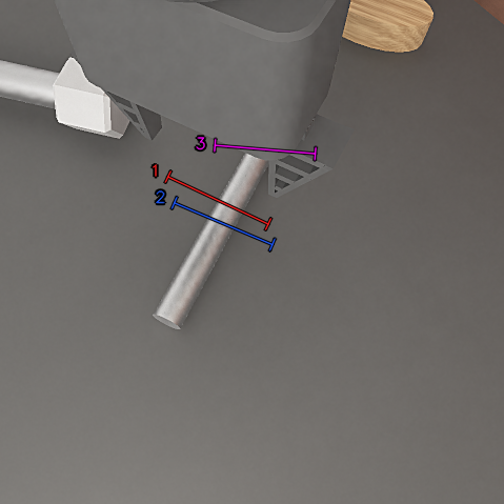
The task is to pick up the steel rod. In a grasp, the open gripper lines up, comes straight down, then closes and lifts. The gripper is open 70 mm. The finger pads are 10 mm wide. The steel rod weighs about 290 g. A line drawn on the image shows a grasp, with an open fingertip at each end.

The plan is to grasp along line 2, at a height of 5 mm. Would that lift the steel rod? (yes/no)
yes
